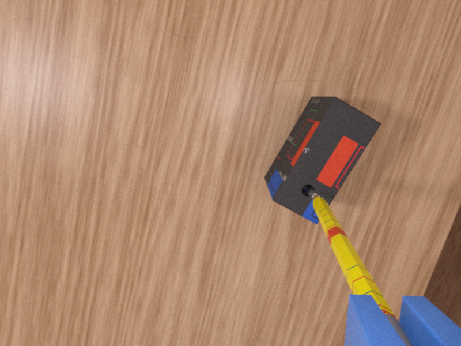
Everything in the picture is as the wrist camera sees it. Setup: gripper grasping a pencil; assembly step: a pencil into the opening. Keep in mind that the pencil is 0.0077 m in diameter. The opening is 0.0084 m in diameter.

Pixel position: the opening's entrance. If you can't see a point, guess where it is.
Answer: [307, 190]

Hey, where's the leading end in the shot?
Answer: [314, 194]

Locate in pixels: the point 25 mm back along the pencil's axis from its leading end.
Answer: [320, 206]

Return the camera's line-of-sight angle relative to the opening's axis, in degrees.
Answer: 19

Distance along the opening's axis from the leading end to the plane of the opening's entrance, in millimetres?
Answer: 5.8 mm

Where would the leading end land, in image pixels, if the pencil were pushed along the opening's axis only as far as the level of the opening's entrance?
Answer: [312, 191]

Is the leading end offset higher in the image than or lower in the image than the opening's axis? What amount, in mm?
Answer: 0.8 mm lower

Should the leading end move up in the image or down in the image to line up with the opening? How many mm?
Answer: 0.8 mm up

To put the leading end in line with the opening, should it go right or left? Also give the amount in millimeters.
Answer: 2.8 mm left

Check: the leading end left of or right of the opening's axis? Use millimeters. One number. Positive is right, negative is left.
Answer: 2.8

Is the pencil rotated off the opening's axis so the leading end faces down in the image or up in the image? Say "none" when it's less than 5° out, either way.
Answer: none

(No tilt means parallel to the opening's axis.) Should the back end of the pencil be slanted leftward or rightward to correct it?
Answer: It should be slanted rightward.

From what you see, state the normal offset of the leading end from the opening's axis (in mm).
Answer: 2.9
